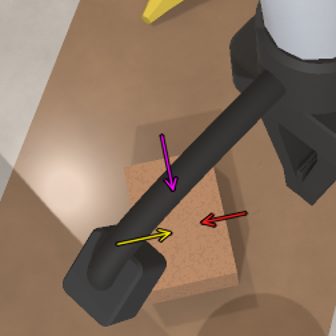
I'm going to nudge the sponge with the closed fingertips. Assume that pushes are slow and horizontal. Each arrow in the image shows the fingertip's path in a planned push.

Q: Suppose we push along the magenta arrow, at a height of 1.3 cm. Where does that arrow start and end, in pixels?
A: From (161, 135) to (172, 189)

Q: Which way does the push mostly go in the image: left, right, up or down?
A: down

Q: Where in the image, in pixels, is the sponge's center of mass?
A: (181, 225)

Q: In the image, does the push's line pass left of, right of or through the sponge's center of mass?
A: Through it

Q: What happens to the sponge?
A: It slides along with almost no turn.
